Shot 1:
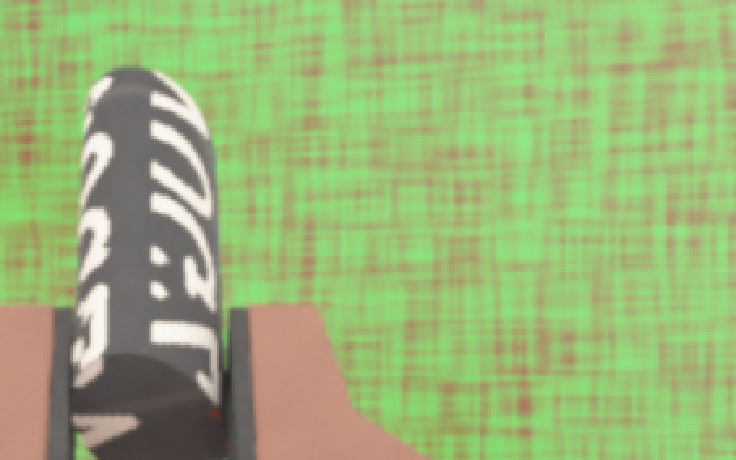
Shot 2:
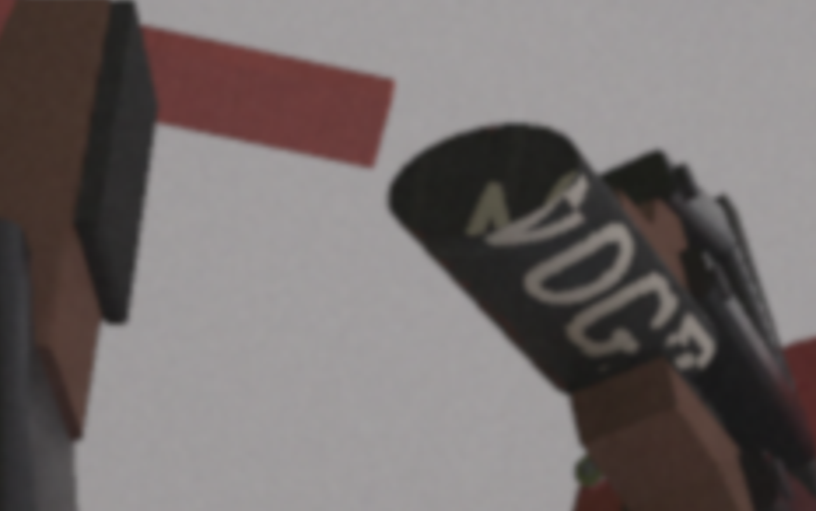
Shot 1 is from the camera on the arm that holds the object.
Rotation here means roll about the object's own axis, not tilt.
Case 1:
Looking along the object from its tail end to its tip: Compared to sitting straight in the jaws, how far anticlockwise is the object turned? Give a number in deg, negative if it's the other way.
+18
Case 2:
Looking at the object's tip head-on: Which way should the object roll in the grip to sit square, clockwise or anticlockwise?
anticlockwise
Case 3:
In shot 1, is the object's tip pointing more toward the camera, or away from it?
away
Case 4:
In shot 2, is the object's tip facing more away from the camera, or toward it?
toward
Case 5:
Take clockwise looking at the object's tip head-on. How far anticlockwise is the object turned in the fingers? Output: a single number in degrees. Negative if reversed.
-18
